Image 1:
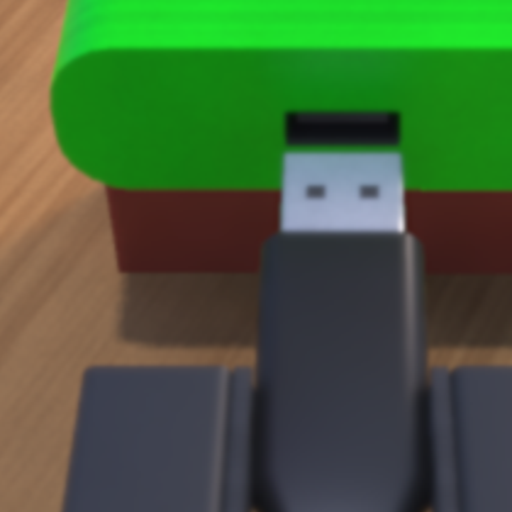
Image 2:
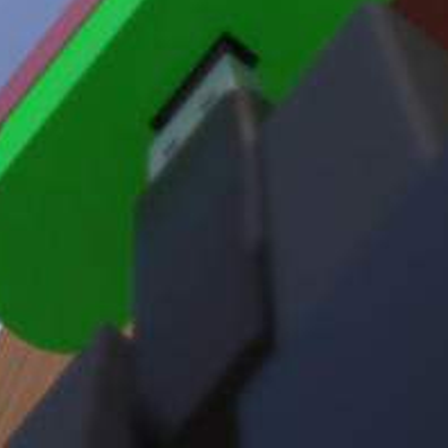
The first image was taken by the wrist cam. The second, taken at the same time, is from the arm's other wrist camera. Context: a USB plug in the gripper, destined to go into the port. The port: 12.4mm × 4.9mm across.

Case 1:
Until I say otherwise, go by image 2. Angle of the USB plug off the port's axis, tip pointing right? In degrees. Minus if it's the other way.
-2.2

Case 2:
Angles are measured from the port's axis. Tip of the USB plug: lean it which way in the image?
Right

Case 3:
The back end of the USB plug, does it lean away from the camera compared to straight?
Yes

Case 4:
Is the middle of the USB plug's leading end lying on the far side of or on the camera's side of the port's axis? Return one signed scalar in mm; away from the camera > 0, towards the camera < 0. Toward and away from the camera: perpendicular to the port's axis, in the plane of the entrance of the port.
0.0

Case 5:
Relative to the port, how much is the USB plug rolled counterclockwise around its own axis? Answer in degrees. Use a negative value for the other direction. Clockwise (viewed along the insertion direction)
0.0

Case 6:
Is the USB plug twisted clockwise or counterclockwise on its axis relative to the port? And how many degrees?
0.0 deg
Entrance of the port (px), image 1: (342, 128)
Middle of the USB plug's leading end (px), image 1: (342, 168)
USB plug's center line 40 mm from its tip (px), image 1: (341, 493)
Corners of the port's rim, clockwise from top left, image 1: (283, 110), (401, 111), (400, 146), (284, 146)
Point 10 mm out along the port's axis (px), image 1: (342, 193)
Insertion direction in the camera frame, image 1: [0.00, -0.75, 0.67]
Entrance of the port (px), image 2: (204, 92)
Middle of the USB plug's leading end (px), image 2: (205, 114)
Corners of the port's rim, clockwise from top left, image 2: (224, 28), (262, 59), (184, 155), (146, 125)
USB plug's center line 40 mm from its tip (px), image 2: (234, 351)
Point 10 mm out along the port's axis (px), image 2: (205, 129)
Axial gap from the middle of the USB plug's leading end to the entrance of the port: 6.2 mm
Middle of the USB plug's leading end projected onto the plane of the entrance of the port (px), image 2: (205, 92)
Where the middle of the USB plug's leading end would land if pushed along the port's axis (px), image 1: (342, 129)

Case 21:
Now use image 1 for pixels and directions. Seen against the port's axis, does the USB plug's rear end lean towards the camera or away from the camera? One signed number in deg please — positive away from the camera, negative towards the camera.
3.0

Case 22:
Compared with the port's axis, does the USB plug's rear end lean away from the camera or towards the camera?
Away
